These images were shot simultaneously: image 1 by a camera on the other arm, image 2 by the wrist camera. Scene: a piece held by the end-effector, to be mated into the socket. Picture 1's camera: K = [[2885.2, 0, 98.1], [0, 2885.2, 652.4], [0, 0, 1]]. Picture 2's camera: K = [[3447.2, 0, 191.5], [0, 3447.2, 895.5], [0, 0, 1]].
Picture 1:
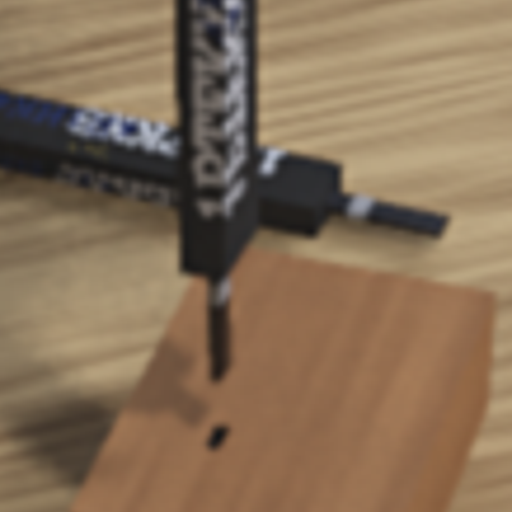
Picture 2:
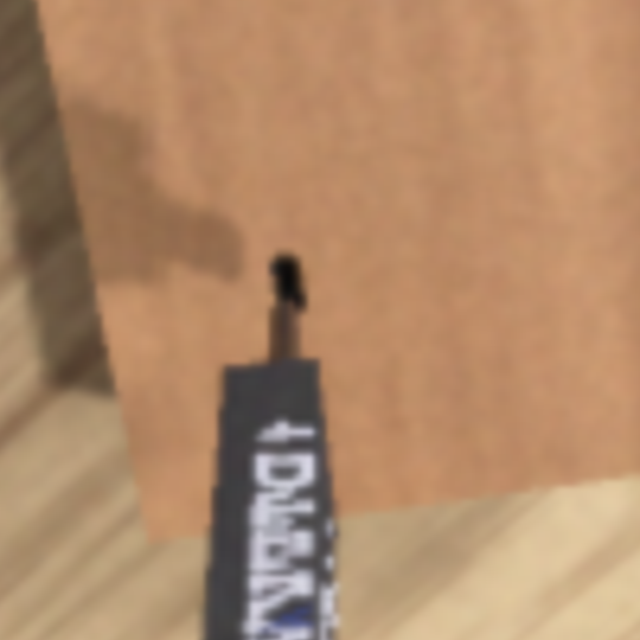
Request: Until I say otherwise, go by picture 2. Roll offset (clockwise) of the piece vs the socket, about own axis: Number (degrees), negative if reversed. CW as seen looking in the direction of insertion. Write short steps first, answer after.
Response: Across its leading end, its midline runs from [271, 333] to [300, 330]
Matched to the socket, that would run from [272, 333] to [300, 329]
So it's rolled about 2° clockwise
Final answer: 2
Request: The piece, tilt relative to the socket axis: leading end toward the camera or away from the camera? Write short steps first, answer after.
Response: If it were straight, the piece would be seen about 28° from end-on
It's seen about 24° from end-on
Its back end leans 28 - 24 = 4° toward the camera, so its leading end points away from the camera
Final answer: away
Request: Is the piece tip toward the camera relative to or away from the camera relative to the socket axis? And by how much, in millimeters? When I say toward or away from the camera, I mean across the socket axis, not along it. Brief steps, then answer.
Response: Picture 2: leading end at [286, 331], socket at [288, 285]
Picture 1: leading end at [219, 372], socket at [217, 436]
Let g be the gap along the axis, d the offset away from picture 2's camera, and s the offset to the right in picture 2
s ≈ -0.1 mm
In picture 2 it looks 2.3 mm out along the axis: 0.45 g + 0.89 d = 2.3
In picture 1 it looks 6.1 mm out along the axis: 0.75 g - 0.59 d - 0.3 s = 6.1
Solving: g = 7.2 mm, d = -1.1 mm
Final answer: toward, 1.1 mm
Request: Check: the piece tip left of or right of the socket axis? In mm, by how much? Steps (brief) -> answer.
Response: Leading end at [286, 331], socket at [288, 285]
Gap along the axis ≈ 7.2 mm
Pushed straight in, it lands at [285, 267]
Its miss has a component of 2.6 px left
Scale that way ≈ 18.9 px/mm
Offset = 2.6 / 18.9 = 0.1 mm
Final answer: left, 0.1 mm
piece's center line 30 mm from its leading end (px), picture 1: [217, 97]
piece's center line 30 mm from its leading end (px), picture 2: [273, 612]
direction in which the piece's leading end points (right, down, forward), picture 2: [0.04, -0.55, 0.84]
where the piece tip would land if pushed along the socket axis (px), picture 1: [221, 429]
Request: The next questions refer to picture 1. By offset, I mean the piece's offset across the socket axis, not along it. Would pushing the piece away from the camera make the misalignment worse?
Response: Yes
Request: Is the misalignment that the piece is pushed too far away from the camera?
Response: Yes
